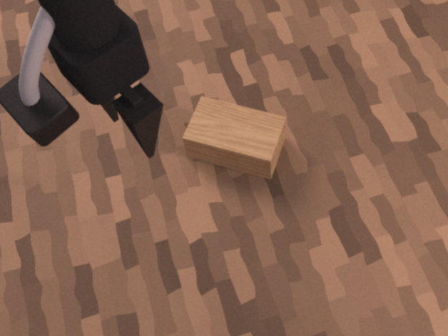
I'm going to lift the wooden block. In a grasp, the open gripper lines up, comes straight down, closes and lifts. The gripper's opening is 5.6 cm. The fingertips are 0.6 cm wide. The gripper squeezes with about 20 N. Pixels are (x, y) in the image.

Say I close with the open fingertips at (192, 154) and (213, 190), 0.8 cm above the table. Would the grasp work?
No
